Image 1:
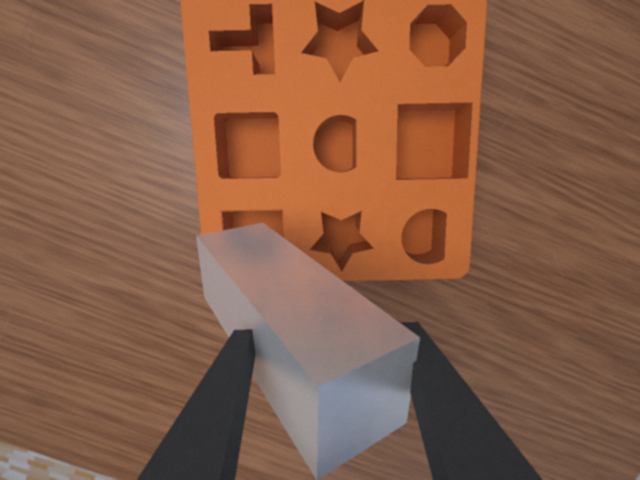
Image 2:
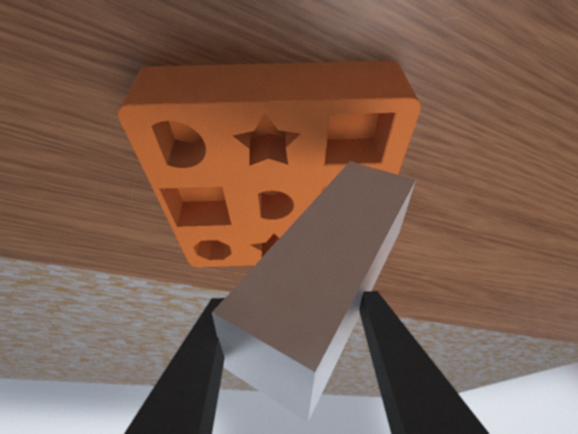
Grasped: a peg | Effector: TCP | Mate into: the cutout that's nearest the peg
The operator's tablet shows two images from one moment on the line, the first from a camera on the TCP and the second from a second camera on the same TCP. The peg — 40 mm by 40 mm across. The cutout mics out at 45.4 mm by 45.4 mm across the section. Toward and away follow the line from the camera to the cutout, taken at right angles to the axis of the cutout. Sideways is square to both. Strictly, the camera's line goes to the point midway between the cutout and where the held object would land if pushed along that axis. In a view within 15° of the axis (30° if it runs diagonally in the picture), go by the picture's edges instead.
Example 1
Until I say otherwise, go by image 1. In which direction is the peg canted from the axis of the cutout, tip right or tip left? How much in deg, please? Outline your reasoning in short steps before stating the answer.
Tip at (234, 259)
50 mm back along its center line: (269, 298)
If it were straight, that would be at (208, 287)
The difference has a component of 56.0 px right
At about 2.09 px/mm, that's 56.0 / 2.09 = 26.8 mm
Its back end leans asin(26.8 / 50) = 32° that way, so its tip points left
So: Left, 32°

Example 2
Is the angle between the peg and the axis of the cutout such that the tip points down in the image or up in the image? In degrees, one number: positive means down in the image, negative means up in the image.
-10
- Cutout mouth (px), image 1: (253, 240)
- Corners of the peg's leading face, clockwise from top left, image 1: (196, 235), (262, 222), (265, 280), (204, 297)
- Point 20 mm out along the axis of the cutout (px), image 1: (248, 246)
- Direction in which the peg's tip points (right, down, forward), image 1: [-0.54, -0.34, 0.77]
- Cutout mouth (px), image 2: (357, 141)
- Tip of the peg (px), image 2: (375, 197)
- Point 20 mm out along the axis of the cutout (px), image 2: (362, 159)
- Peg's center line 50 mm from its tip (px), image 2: (344, 244)
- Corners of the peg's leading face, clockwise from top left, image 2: (349, 160), (415, 179), (399, 232), (341, 212)
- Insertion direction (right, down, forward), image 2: [-0.03, -0.77, 0.63]
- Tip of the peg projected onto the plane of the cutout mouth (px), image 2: (359, 141)
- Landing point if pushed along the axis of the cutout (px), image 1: (251, 240)

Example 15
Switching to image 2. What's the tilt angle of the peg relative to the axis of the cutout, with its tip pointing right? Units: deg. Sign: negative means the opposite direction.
25
